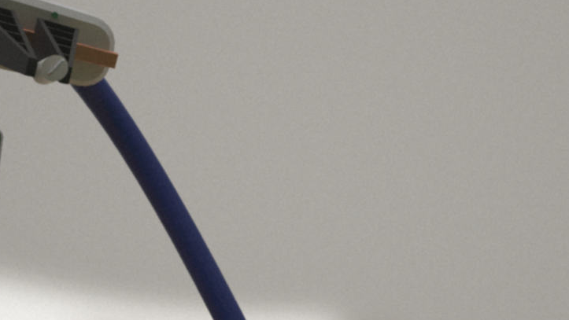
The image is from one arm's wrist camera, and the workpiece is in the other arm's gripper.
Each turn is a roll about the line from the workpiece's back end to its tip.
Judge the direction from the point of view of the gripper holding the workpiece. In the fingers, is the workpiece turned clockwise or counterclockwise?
counterclockwise
